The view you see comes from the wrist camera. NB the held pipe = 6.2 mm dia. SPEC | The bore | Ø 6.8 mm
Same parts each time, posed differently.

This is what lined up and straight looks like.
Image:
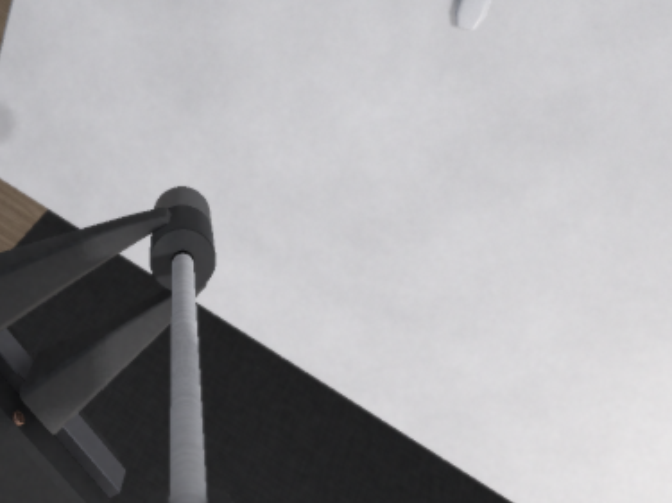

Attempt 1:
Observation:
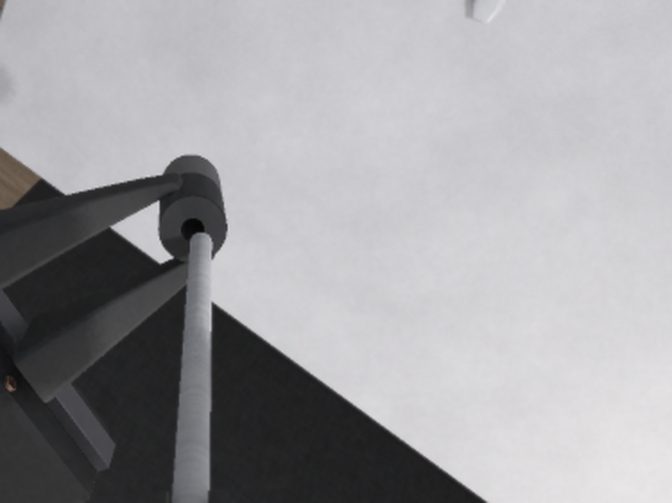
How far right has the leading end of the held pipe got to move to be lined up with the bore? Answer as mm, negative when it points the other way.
-2
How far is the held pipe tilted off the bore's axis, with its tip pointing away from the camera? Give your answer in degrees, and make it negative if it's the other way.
-2

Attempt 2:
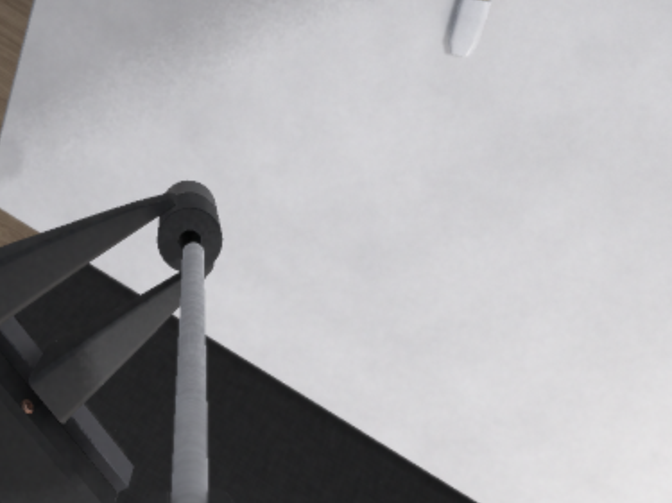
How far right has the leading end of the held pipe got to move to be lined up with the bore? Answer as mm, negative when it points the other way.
-1
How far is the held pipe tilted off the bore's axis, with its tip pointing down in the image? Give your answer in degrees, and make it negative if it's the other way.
-6

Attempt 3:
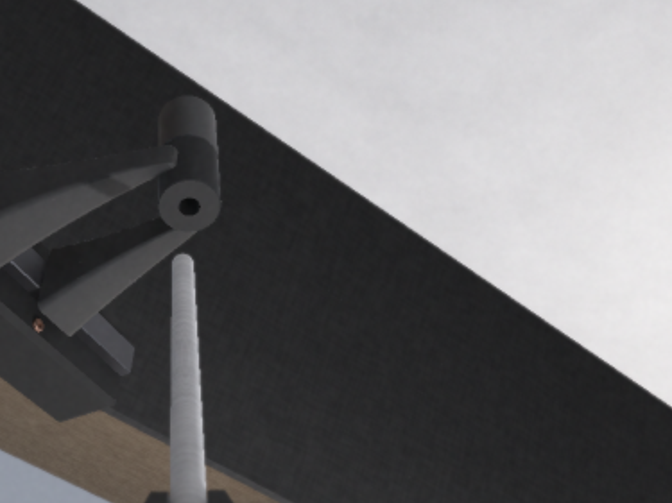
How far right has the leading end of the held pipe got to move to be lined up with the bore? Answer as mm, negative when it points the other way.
2
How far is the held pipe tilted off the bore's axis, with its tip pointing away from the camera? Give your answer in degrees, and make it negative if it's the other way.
22

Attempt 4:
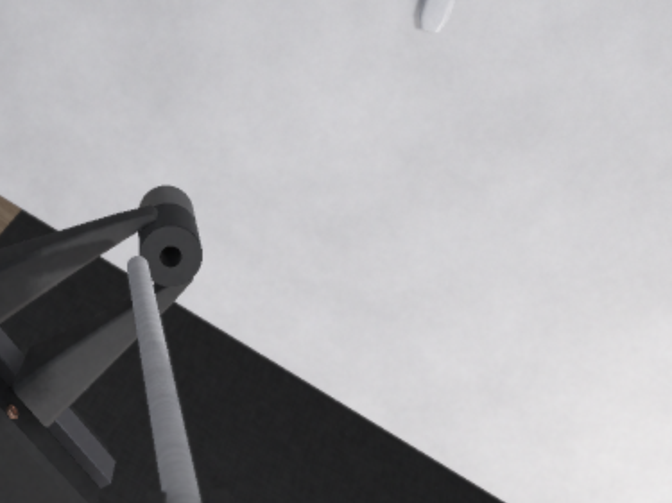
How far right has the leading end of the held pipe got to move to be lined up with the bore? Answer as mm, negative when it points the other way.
10
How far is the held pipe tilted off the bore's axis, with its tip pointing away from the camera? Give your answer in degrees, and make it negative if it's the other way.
0

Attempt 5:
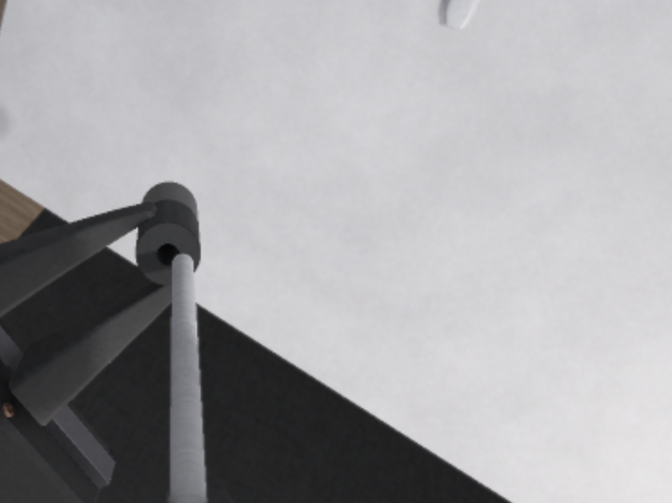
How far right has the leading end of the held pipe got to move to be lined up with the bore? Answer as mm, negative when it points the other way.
-4
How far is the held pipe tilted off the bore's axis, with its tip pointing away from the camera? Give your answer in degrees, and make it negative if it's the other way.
0

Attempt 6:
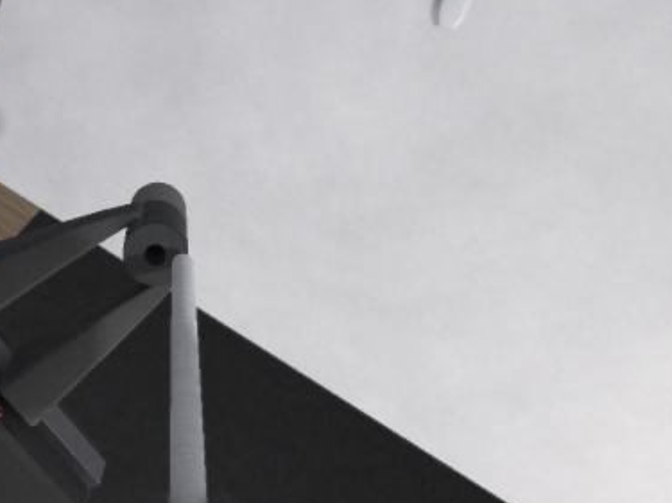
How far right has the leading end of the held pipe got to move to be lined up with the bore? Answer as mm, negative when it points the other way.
-8
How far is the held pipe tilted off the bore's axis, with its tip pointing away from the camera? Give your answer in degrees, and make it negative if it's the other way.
0

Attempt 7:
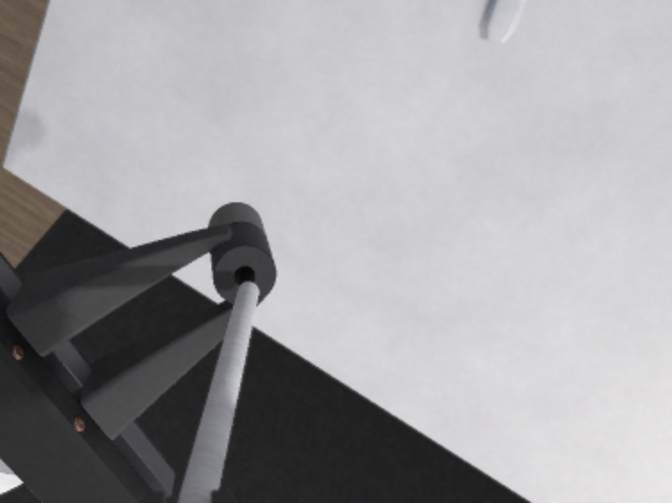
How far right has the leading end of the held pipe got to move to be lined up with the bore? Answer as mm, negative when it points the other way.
0
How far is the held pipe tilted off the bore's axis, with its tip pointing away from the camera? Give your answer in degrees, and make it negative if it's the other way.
6
